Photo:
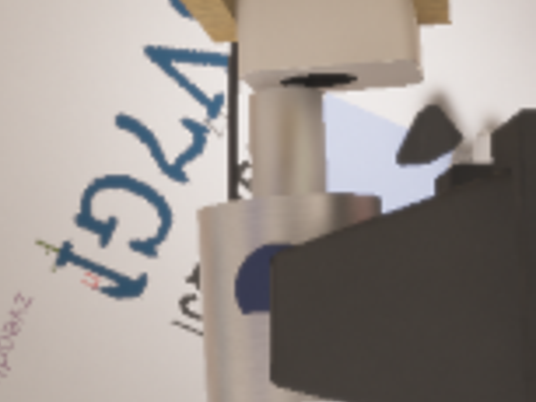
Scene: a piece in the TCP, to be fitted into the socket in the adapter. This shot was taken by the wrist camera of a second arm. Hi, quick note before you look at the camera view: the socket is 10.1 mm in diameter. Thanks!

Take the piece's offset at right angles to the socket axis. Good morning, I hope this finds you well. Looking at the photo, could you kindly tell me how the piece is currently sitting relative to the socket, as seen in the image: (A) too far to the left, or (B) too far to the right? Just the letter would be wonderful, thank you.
A
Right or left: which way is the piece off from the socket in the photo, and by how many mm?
Left, 4.3 mm
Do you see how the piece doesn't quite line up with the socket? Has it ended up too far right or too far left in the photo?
It's ended up too far left.
